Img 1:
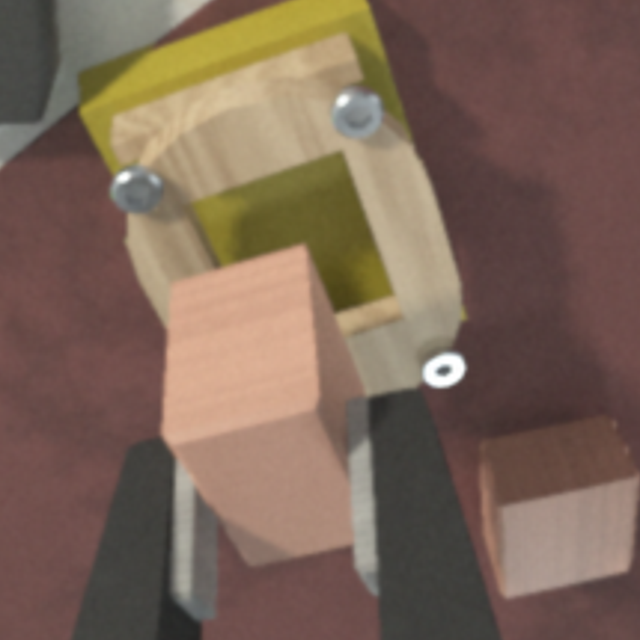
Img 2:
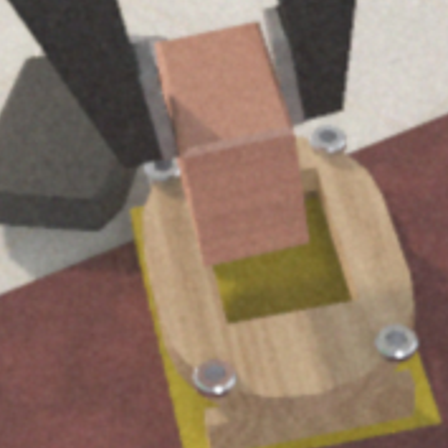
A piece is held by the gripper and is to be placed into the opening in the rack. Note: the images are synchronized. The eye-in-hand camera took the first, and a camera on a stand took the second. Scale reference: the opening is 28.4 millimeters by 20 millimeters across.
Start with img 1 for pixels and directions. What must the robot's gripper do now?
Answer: Tilt the piece's tail end 4° to the right, pivoting on its leading end. Shift the piece 4.5 mm to the right. Then slide it straight in.
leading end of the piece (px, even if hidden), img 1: [273, 333]
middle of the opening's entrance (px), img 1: [299, 265]
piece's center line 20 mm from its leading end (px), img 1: [279, 466]
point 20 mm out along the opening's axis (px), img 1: [321, 377]
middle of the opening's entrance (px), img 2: [273, 242]
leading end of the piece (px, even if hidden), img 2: [240, 199]
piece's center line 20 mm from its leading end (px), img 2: [225, 102]
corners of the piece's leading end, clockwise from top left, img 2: [181, 158], [270, 138], [302, 243], [208, 265]
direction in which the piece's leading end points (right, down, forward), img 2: [0.08, 0.71, 0.70]
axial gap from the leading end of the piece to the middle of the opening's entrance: 10.6 mm
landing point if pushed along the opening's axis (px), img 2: [243, 248]
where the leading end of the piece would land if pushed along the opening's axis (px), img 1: [264, 277]
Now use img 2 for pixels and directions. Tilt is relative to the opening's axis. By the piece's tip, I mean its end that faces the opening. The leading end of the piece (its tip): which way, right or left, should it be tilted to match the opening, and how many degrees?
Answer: Left, 4°
